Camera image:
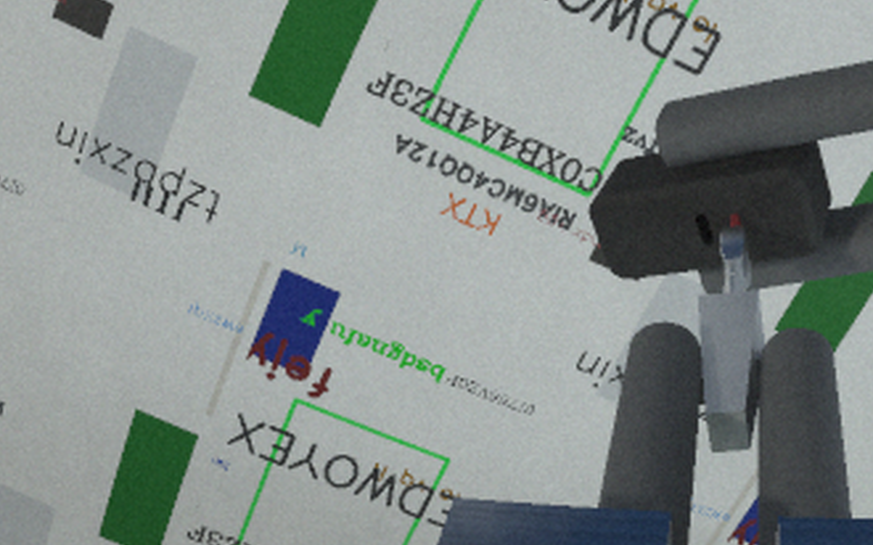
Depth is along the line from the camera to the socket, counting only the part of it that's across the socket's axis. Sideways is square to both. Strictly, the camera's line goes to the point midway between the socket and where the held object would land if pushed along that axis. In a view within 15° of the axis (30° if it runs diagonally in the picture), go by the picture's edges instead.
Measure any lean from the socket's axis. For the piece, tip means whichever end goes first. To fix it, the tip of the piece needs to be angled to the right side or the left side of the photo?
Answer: It needs to be angled to the right side.
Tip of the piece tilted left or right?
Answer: Left
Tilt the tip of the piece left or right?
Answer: Right
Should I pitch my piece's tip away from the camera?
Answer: No.
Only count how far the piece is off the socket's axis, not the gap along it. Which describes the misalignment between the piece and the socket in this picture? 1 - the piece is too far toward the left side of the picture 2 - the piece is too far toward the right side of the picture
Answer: 2
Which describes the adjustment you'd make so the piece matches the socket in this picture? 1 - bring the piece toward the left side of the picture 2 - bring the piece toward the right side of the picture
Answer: 1
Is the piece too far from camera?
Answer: No
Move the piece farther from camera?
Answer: Yes
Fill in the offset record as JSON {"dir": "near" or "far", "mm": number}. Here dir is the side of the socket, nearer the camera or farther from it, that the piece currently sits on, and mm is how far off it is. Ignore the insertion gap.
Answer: {"dir": "near", "mm": 3.2}
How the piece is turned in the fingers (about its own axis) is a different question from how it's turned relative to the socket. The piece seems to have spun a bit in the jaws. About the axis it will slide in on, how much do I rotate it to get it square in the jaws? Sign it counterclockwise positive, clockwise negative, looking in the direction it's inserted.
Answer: -9°
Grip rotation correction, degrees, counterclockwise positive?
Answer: -9°
